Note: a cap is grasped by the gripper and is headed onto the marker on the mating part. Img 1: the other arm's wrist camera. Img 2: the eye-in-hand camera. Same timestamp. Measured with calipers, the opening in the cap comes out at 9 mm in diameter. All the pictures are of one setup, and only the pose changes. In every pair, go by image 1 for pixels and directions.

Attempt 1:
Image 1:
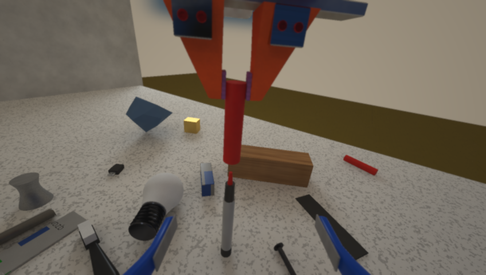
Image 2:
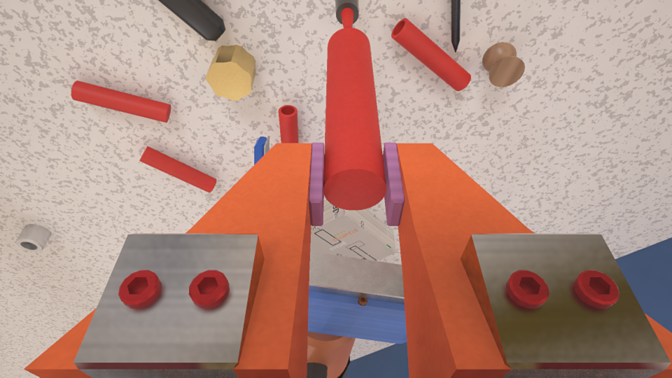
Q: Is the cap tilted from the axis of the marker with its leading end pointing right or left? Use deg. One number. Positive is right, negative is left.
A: 0
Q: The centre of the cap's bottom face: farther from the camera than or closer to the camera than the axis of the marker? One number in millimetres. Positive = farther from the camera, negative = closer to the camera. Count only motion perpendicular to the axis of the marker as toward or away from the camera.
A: 0.0
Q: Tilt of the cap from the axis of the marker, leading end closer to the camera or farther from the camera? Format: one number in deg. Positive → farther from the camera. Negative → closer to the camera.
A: 0

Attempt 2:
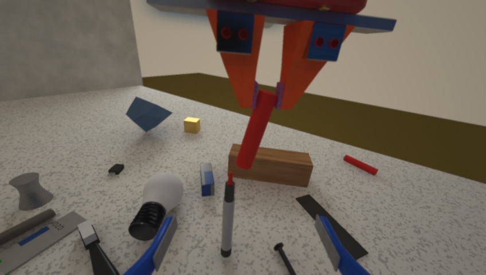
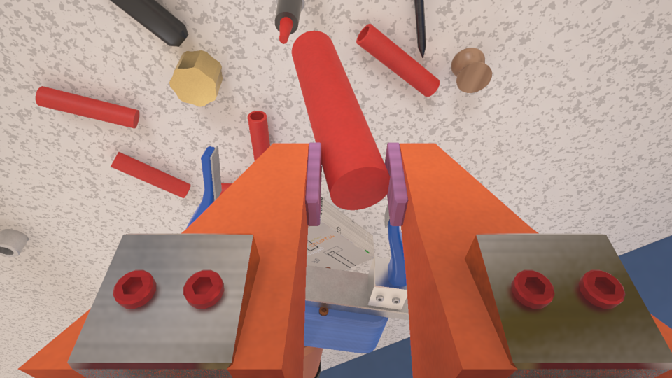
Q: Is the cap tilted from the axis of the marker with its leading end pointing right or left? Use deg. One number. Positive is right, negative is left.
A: -12
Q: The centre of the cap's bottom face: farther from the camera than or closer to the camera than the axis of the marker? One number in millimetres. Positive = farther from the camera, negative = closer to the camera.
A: 1.4
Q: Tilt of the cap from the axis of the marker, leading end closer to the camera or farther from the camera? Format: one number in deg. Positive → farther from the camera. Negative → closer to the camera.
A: -2

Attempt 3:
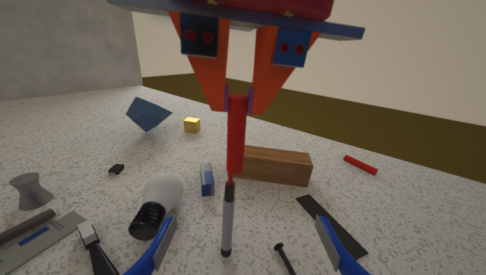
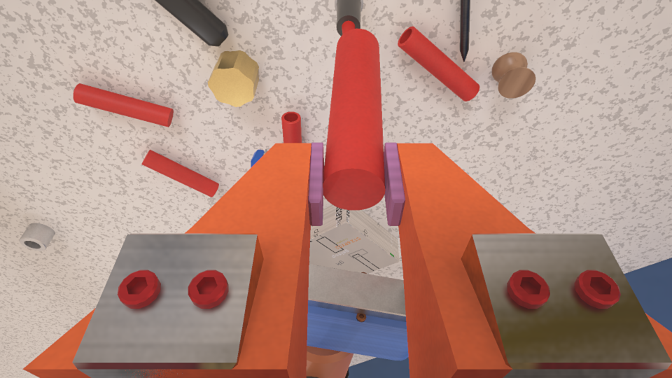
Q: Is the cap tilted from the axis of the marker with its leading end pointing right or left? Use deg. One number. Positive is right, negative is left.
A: 1
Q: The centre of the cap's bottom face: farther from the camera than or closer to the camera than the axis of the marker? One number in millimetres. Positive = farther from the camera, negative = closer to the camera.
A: 0.3
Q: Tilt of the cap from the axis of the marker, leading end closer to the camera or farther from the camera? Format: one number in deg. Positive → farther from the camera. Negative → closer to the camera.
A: 0

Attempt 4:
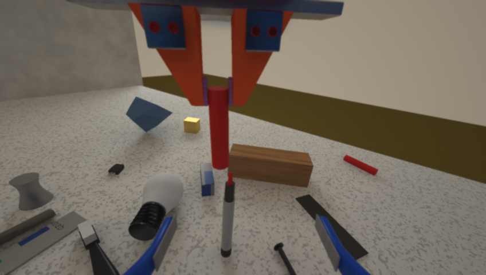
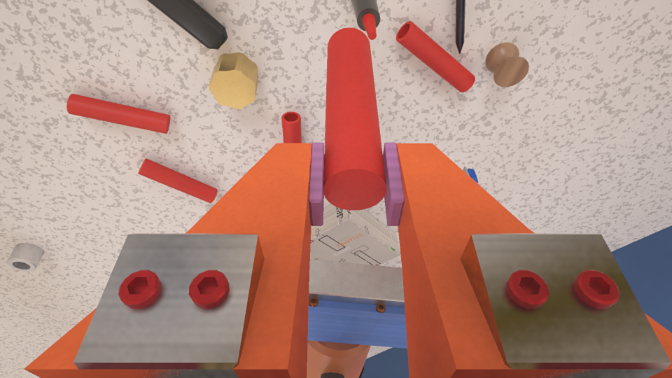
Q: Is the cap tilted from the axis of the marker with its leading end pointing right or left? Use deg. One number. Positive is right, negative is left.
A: 3
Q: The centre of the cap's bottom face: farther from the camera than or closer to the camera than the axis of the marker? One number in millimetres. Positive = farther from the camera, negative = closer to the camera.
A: -0.4
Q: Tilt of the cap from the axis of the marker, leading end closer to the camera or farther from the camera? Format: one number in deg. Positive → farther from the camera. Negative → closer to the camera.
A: 0
